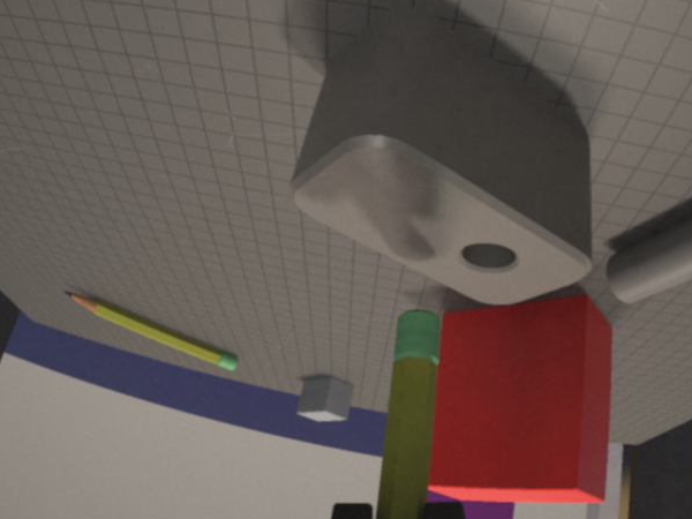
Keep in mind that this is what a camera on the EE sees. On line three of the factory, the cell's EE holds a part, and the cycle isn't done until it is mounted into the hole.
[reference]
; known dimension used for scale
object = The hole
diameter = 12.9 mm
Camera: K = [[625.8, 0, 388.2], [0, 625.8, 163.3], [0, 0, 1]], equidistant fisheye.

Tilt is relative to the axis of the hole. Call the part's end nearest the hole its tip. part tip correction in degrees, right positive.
4
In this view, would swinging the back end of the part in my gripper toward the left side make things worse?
No
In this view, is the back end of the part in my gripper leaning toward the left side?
No
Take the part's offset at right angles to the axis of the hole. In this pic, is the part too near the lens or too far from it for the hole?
Too far
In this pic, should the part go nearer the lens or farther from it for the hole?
Nearer
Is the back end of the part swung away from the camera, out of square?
No
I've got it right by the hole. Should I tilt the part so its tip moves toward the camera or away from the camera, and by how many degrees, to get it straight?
Tip toward the camera, 4°
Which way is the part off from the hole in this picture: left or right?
left
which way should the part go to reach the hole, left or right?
right
